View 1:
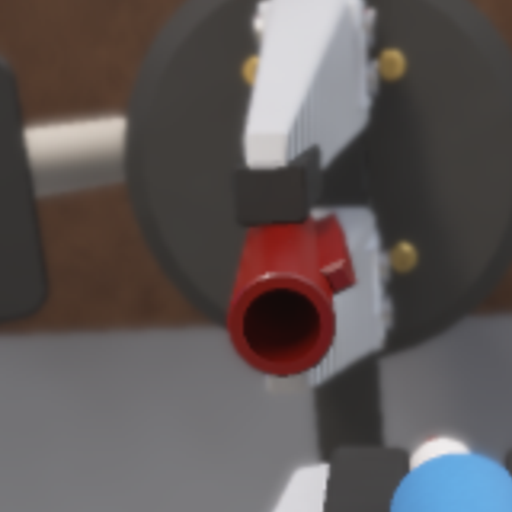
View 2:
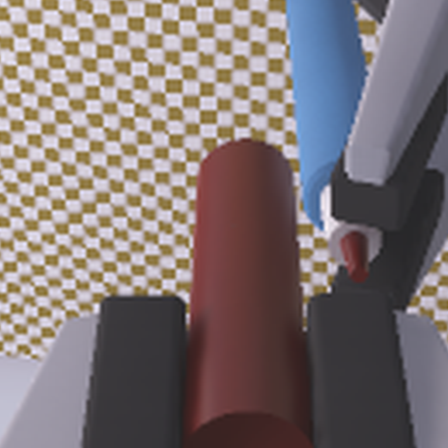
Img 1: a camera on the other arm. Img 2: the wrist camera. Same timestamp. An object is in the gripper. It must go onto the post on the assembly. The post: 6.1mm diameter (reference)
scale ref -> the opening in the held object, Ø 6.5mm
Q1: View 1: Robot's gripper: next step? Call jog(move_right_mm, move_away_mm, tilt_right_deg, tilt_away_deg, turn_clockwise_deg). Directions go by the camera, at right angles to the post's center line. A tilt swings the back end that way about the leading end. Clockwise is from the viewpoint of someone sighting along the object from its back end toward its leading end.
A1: jog(10.9, 12.2, 0, 0, 0)
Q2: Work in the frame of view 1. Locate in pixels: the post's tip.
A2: [434, 446]
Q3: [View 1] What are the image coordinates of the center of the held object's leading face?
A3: [282, 325]
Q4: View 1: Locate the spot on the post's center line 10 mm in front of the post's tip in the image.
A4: [422, 410]
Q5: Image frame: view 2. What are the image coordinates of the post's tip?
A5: [358, 274]
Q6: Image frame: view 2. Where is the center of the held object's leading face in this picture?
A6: [245, 180]
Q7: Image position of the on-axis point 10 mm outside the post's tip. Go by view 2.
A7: [367, 335]
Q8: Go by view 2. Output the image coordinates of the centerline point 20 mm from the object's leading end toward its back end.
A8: [246, 303]
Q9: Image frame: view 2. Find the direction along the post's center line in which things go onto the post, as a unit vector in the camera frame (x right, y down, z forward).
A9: [0.01, -0.51, 0.86]
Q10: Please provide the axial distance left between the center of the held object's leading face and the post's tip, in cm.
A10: 0.20
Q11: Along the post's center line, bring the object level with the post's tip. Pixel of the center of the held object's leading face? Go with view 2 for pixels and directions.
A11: [245, 169]
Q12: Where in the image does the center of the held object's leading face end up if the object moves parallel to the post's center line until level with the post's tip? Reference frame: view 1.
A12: [281, 331]
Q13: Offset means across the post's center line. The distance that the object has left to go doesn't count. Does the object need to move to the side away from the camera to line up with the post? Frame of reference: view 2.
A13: Yes
